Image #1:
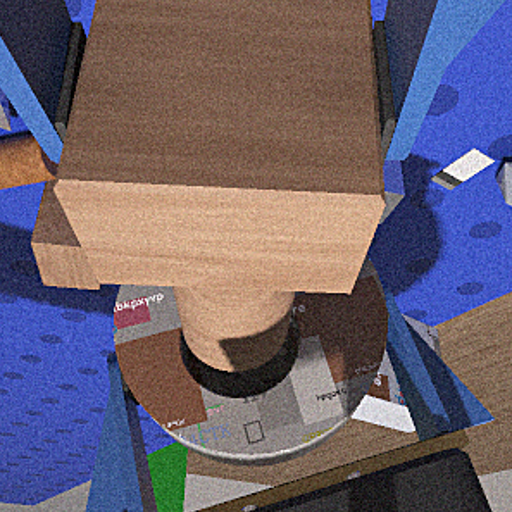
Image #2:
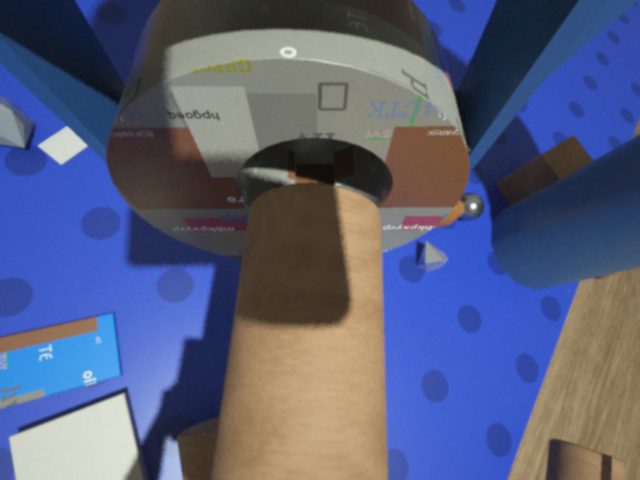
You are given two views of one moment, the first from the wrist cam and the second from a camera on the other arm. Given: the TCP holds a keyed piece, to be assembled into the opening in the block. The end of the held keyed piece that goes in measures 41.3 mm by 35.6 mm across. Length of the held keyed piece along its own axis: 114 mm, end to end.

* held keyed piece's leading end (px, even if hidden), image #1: (235, 321)
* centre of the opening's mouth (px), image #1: (239, 337)
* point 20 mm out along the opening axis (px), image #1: (236, 317)
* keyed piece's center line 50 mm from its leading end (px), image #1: (234, 250)
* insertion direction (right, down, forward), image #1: [-0.02, 0.41, 0.91]
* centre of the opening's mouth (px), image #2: (314, 190)
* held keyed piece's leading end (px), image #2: (315, 215)
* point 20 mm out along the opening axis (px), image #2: (315, 259)
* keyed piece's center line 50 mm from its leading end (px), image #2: (303, 420)
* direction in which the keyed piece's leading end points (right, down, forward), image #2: [0.05, -0.92, 0.40]
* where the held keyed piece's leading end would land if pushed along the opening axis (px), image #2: (315, 198)
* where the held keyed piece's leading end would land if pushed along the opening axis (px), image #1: (236, 326)
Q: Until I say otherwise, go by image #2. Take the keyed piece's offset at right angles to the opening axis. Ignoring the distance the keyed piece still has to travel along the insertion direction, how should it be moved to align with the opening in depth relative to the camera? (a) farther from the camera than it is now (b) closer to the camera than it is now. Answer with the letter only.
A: b
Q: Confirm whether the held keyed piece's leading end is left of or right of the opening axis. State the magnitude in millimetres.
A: 0 mm
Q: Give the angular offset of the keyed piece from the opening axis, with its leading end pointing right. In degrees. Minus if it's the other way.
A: +3.3
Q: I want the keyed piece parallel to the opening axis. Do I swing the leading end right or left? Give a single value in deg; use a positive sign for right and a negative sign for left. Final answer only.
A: -3.3
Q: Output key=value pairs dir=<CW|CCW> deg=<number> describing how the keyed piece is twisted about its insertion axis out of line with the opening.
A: dir=CW deg=17.4
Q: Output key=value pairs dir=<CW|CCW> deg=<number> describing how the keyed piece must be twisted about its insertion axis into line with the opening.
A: dir=CCW deg=17.4
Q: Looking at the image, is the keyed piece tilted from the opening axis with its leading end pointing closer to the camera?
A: yes
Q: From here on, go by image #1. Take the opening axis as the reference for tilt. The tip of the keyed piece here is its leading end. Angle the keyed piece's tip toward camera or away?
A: away
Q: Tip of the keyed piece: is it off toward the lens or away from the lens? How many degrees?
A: Toward the lens, 2.1°
